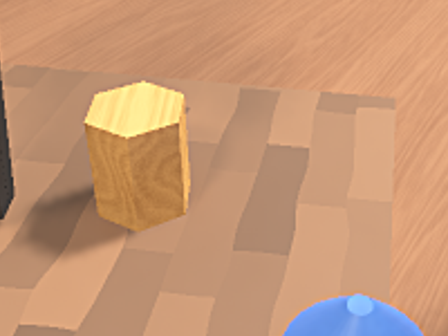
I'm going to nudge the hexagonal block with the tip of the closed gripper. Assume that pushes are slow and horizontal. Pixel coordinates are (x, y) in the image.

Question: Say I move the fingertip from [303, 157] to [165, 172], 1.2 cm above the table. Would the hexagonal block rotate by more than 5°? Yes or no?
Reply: No
